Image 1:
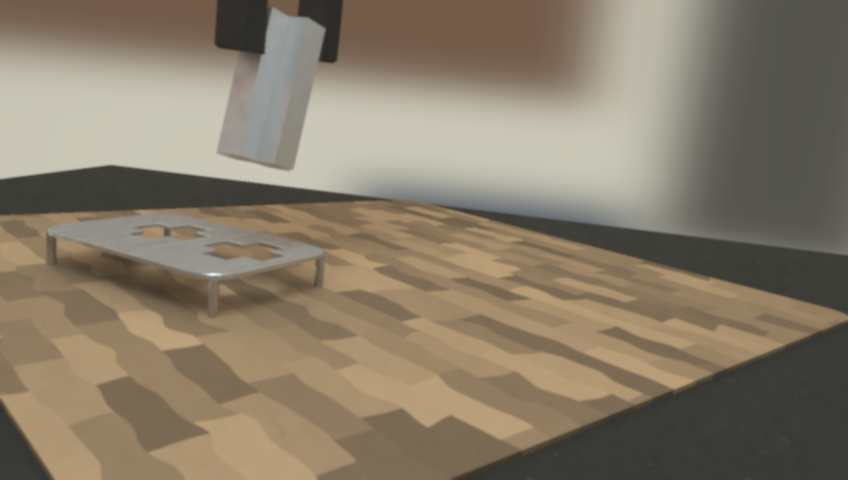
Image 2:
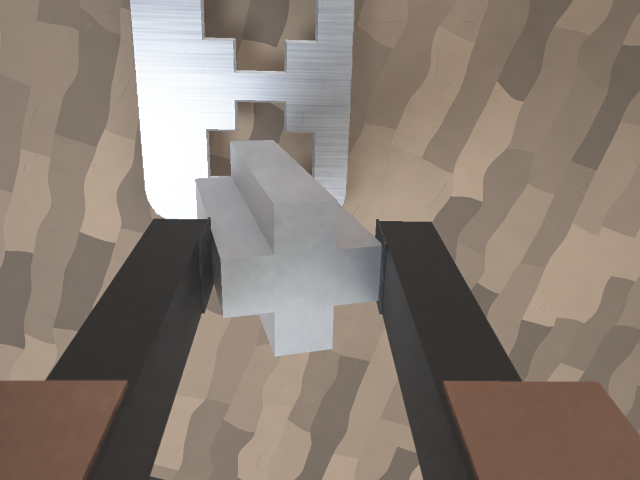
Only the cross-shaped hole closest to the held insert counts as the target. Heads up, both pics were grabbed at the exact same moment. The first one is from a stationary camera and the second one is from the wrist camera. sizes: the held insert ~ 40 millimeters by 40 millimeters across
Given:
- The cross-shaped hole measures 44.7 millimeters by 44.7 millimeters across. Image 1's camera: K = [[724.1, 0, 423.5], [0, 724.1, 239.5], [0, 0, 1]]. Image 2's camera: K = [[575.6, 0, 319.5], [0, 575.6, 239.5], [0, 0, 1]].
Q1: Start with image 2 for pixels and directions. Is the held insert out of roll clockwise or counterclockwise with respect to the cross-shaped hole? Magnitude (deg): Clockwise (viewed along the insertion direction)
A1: 0°
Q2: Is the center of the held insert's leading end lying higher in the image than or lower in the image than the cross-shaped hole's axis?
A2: lower
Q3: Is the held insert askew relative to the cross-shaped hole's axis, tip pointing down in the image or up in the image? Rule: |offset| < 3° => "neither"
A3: neither
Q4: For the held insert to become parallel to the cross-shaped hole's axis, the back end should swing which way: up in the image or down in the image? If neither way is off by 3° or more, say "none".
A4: none
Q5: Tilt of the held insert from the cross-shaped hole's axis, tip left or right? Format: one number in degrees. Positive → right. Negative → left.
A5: -14
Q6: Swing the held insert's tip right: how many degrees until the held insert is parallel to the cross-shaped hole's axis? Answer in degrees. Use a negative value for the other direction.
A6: 14
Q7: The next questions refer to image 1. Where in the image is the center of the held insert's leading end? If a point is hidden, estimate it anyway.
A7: (254, 161)
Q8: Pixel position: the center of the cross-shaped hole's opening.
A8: (243, 249)
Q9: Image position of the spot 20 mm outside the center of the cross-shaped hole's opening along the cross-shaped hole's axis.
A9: (245, 212)
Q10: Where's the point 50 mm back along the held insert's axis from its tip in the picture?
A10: (275, 67)
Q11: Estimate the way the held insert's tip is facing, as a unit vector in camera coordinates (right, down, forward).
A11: [-0.22, 0.98, -0.01]
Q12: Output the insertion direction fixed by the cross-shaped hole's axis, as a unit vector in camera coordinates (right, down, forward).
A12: [-0.09, 0.98, 0.20]
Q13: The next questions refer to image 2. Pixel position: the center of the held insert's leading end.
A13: (252, 196)
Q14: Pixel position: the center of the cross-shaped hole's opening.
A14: (261, 155)
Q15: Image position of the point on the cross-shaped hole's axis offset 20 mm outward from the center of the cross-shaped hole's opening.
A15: (257, 165)
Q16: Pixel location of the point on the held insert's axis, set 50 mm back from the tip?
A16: (283, 245)
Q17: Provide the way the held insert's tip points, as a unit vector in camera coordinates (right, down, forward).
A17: [-0.27, -0.34, 0.90]
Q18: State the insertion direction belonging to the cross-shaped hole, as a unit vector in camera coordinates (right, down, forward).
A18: [-0.03, -0.35, 0.94]
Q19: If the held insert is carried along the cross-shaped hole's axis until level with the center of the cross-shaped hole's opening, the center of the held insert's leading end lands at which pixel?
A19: (261, 166)
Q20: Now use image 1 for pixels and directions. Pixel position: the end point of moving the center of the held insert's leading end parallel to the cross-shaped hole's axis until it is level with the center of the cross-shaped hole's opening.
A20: (250, 250)
